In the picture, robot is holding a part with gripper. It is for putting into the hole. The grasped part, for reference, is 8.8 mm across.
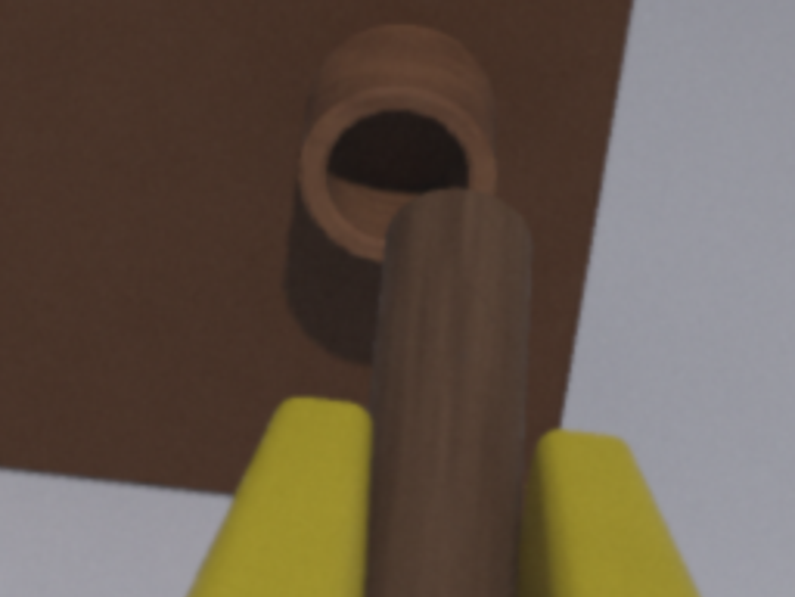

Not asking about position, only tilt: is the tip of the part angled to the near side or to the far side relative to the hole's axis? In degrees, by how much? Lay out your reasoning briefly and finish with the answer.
If it were straight, the part would be seen about 27° from end-on
It's seen about 42° from end-on
Its back end leans 42 - 27 = 15° to the far side, so its tip points to the near side
Answer: near side, 15°
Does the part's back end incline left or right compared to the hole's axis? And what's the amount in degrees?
left, 2°
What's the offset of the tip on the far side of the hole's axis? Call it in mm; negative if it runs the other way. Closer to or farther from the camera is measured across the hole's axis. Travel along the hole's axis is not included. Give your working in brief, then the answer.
Tip at [458, 244], hole at [397, 179]
Gap along the axis ≈ 13.2 mm
Pushed straight in, it lands at [460, 150]
Its miss has a component of 31.6 px to the near side
Scale that way ≈ 14.19 px/mm
Offset = 31.6 / 14.19 = 2.2 mm
Answer: -2.2
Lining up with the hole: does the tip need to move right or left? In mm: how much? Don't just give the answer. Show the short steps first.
Tip at [458, 244], hole at [397, 179]
Gap along the axis ≈ 13.2 mm
Pushed straight in, it lands at [460, 150]
Its miss has a component of 61.8 px right
Scale that way ≈ 15.7 px/mm
Offset = 61.8 / 15.7 = 3.9 mm
Answer: left, 3.9 mm
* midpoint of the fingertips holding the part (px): [435, 549]
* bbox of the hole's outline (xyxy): [325, 113, 469, 243]
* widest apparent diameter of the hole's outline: 144 px
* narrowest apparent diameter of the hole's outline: 129 px
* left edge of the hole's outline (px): [325, 176]
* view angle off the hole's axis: 26°
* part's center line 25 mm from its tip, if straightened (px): [455, 460]
